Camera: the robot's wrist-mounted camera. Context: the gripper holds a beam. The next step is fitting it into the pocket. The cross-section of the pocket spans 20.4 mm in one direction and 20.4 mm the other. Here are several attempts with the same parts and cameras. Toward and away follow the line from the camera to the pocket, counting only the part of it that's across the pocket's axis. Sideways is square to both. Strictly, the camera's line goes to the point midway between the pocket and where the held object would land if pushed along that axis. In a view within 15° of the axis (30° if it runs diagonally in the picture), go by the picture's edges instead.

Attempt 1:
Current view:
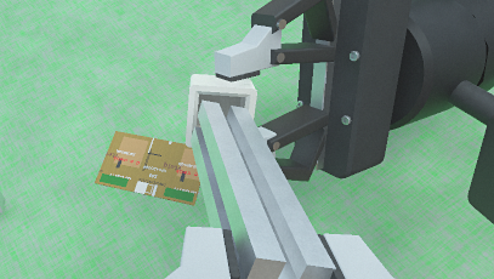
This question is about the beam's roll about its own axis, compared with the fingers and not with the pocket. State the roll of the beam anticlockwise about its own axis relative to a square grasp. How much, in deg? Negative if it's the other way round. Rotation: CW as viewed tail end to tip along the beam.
-9.8
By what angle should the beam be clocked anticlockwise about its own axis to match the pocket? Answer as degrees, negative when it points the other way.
+9.6
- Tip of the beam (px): (218, 124)

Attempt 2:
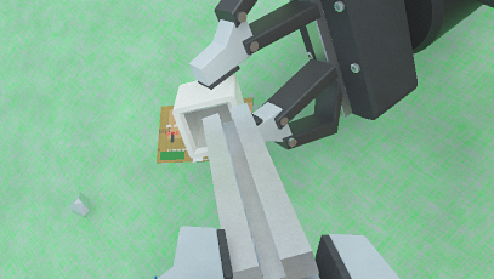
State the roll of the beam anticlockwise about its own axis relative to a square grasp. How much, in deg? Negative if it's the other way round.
+24.8
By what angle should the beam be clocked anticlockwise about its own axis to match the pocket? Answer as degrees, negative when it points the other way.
-3.0
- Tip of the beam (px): (231, 130)

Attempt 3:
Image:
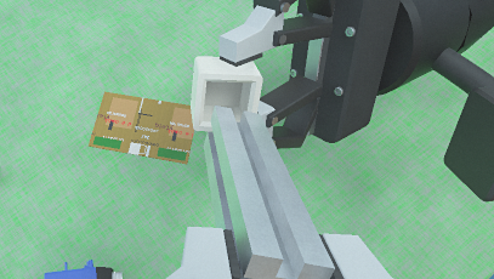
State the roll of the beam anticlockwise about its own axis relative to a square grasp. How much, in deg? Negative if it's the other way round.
-8.7
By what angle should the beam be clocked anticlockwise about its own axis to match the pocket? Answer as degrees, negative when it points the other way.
+8.7
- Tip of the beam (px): (231, 130)

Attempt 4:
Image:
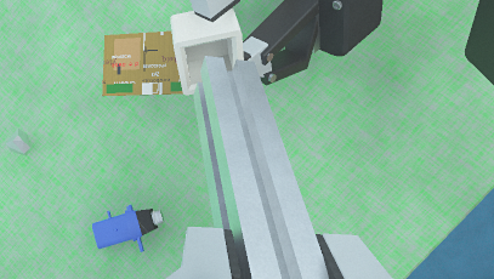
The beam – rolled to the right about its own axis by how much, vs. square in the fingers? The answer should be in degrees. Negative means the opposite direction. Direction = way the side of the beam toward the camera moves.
+7.6
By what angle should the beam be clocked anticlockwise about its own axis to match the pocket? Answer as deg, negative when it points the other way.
+20.9
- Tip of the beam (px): (222, 79)

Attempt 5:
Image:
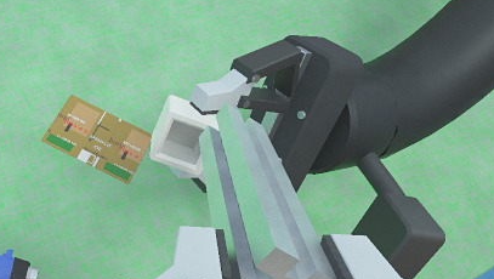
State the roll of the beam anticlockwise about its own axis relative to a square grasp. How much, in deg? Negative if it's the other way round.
-30.3
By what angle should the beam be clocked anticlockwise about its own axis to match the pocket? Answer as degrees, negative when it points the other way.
+11.8
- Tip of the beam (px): (230, 131)

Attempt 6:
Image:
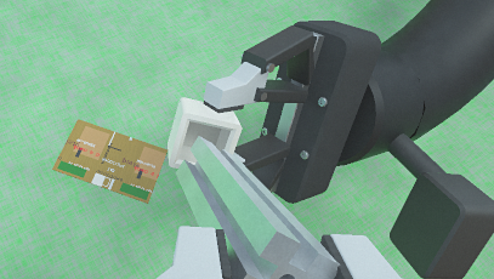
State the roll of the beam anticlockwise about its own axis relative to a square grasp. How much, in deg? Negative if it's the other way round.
-27.9
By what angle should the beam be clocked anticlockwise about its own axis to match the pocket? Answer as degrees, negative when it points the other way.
+17.3
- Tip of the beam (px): (205, 164)
